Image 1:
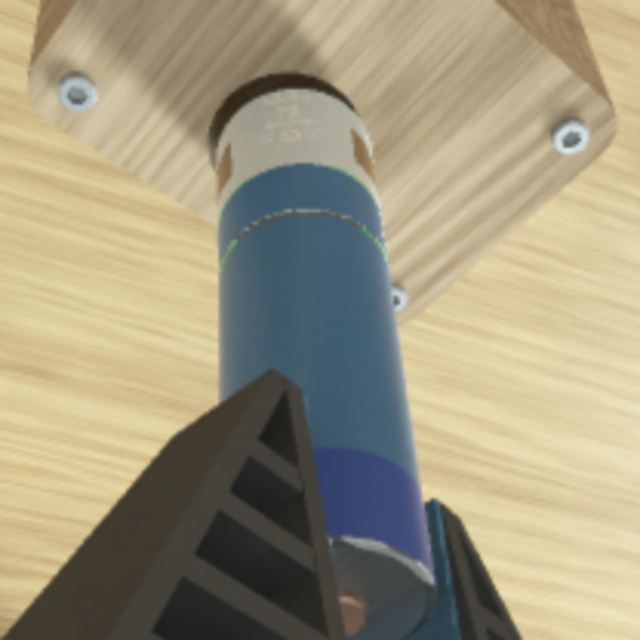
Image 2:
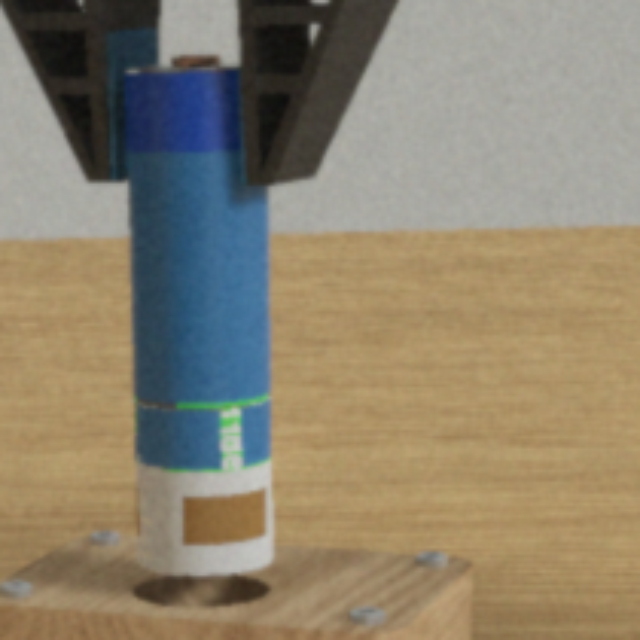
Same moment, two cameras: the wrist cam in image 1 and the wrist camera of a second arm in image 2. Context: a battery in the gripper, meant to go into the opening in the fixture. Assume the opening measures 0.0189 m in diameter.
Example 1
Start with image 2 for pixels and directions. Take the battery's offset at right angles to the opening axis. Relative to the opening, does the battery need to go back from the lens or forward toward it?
Forward toward the lens, 1 mm.
